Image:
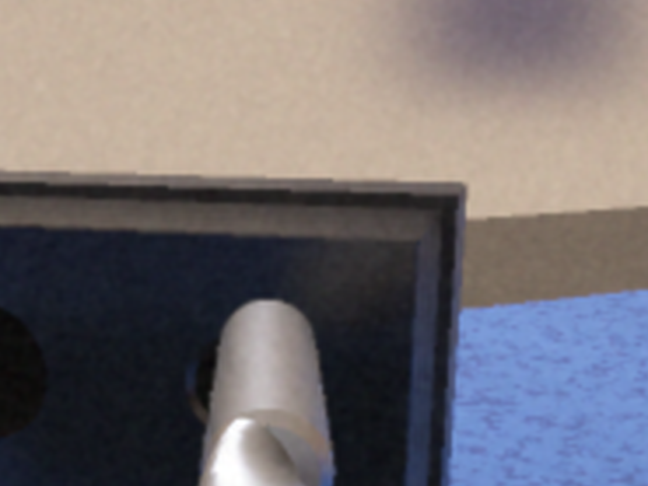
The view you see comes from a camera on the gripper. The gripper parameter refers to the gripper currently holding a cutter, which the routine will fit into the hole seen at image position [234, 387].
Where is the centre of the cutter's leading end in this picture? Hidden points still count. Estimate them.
(267, 345)

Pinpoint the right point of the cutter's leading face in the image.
(305, 345)

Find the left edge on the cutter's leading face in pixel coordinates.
(230, 345)

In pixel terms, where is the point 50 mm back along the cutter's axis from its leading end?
(267, 469)

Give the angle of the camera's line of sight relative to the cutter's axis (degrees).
14°

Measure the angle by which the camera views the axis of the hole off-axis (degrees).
21°

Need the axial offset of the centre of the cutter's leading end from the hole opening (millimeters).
21.5 mm

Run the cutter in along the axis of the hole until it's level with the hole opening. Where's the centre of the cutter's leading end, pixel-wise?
(300, 313)

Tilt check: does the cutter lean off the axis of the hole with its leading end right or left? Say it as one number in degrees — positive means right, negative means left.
-13

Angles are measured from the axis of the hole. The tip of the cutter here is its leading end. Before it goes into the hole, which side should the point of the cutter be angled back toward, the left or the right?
It should be angled back toward the right.

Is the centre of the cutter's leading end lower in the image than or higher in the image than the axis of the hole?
higher

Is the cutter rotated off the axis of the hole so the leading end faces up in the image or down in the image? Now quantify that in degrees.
0°
